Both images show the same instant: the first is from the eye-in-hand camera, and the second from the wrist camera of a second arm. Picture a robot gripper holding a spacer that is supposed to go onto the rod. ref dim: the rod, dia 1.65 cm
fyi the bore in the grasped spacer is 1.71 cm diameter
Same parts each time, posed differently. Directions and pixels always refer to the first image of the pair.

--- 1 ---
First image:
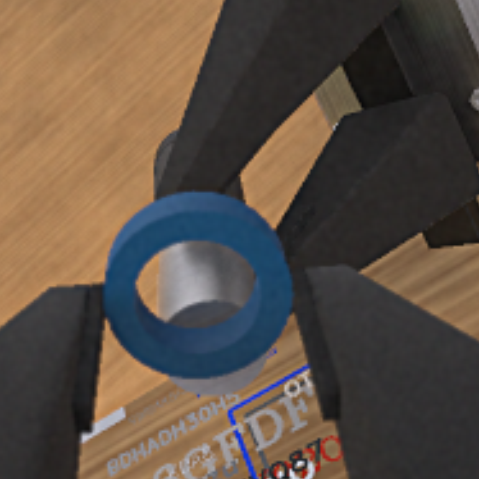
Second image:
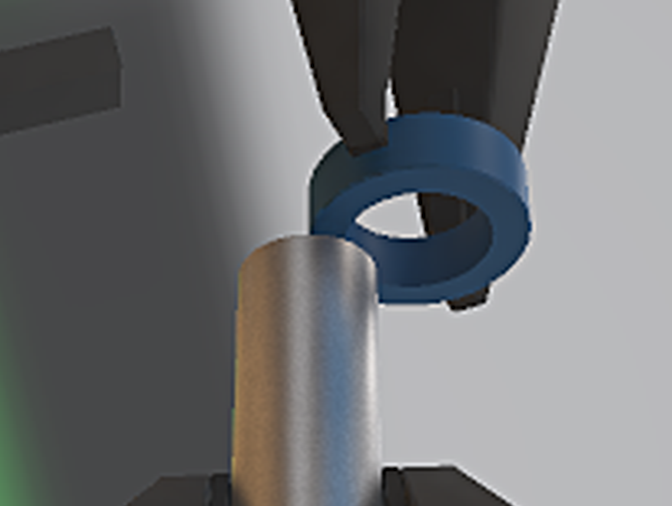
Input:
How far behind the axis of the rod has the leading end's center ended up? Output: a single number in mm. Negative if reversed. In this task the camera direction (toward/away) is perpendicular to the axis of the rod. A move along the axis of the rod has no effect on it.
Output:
-13.3
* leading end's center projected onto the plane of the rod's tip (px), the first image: [194, 269]

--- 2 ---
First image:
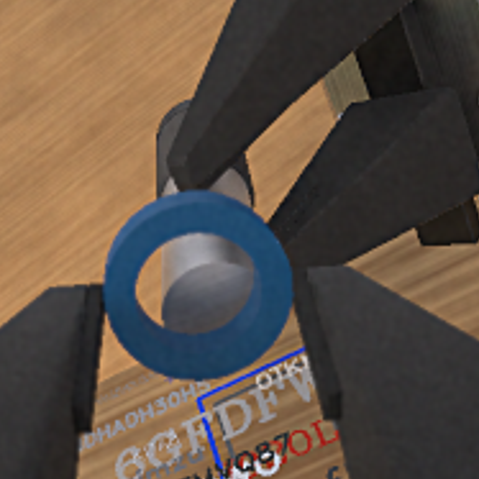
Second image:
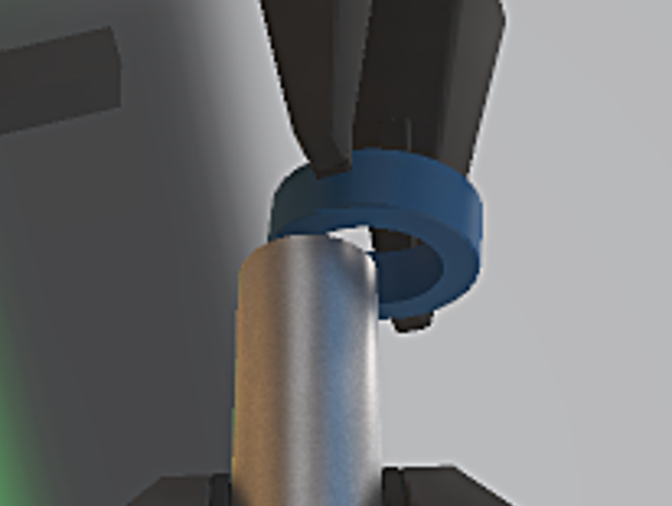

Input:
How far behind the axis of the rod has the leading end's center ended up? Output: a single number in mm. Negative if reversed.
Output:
-7.0
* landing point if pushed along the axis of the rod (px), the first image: [193, 272]
